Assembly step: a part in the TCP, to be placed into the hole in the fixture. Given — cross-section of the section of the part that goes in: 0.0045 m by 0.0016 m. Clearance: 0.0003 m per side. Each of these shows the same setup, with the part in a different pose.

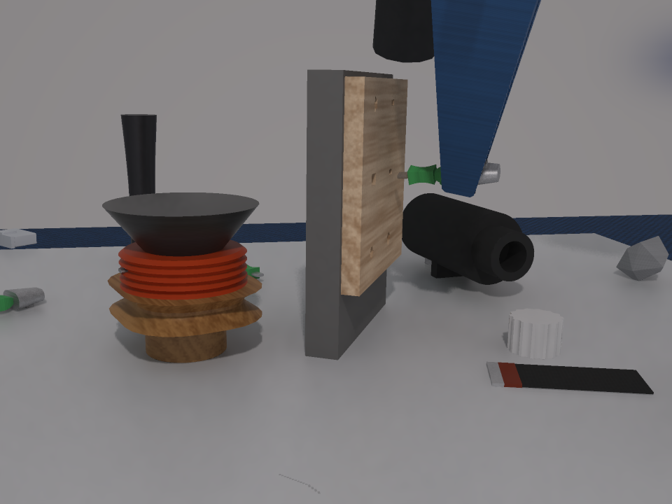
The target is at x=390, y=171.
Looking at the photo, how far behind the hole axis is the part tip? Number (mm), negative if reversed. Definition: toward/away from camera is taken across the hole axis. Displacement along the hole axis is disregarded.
1.8
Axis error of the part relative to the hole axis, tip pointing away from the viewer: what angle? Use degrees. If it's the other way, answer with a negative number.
4

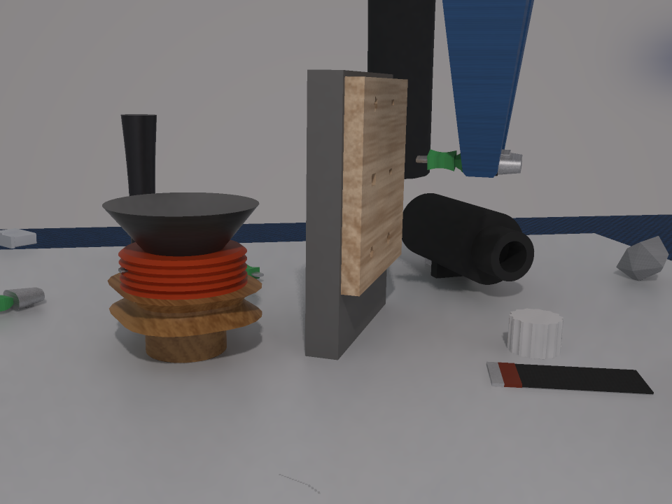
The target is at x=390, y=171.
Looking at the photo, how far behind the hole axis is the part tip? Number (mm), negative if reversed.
-3.7
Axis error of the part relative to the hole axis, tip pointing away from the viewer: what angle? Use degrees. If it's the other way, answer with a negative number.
0

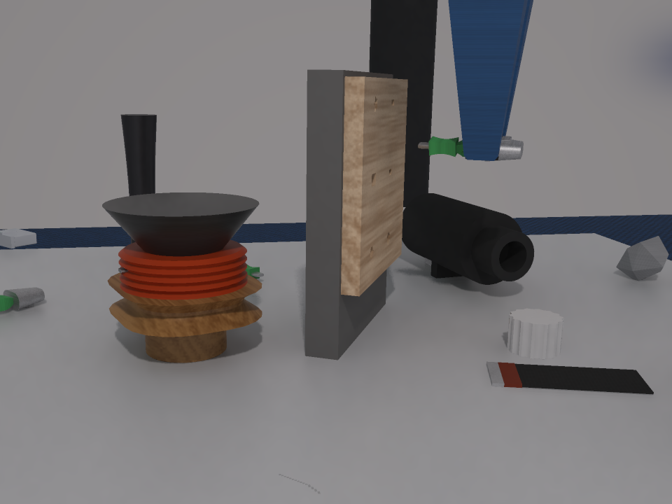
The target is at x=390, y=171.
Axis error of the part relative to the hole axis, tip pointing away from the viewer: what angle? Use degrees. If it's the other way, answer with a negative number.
3

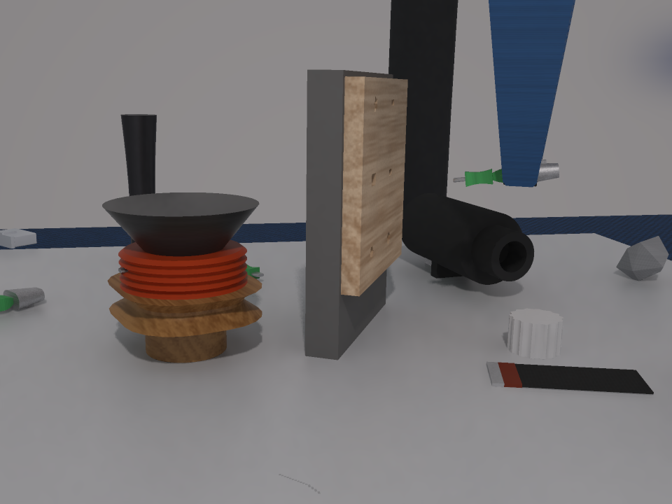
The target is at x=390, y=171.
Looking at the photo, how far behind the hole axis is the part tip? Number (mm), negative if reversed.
2.9
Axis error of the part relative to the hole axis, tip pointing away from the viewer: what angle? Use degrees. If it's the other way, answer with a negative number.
-4

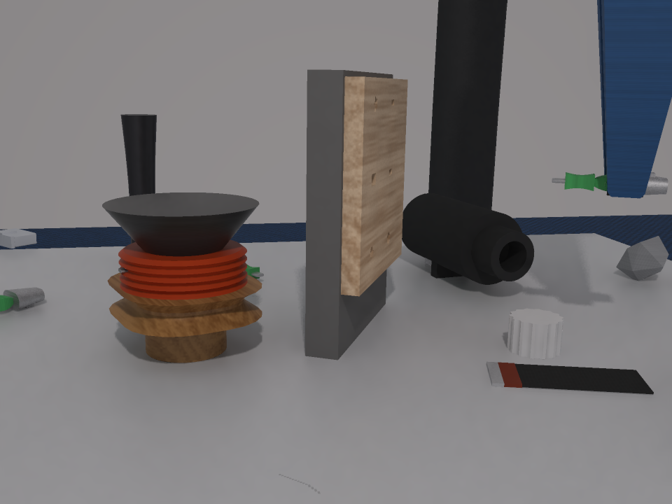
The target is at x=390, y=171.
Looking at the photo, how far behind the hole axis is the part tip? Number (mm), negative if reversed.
0.0
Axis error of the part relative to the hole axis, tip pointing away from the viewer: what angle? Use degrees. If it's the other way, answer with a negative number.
0

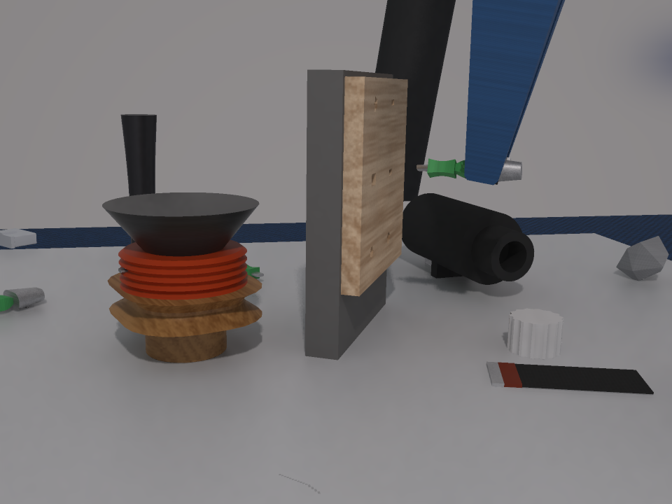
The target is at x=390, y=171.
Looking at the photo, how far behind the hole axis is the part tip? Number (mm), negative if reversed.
-2.8
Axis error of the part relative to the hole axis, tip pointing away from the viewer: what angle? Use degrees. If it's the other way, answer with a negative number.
1

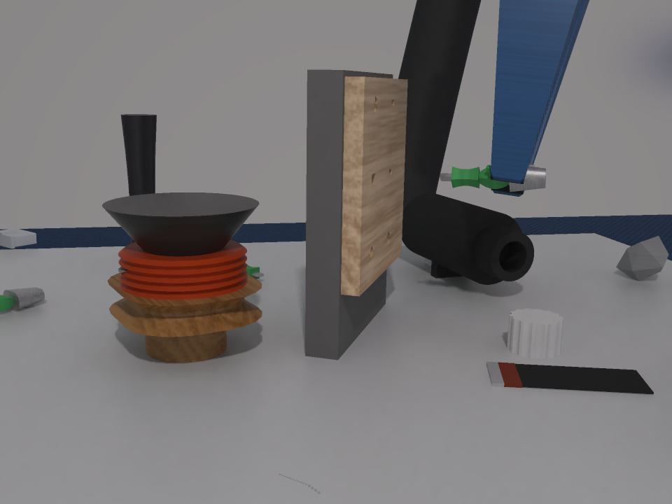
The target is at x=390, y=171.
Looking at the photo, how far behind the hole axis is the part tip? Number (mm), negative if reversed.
-0.5
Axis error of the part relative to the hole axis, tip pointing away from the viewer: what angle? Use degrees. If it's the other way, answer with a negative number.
1

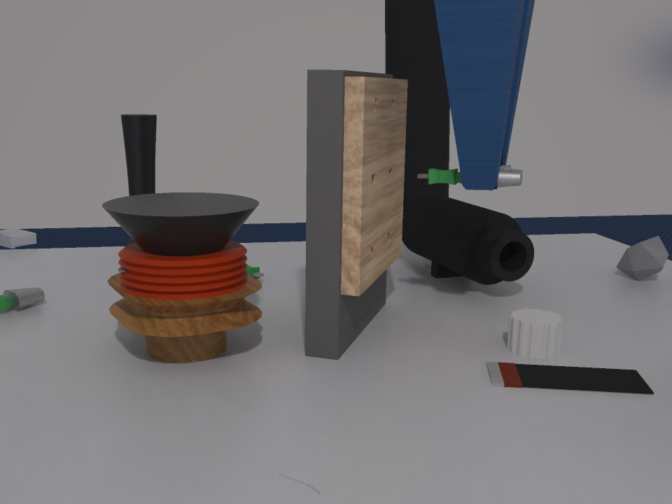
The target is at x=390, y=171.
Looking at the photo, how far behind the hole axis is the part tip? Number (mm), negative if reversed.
0.1
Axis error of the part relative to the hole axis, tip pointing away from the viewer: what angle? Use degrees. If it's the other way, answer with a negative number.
3
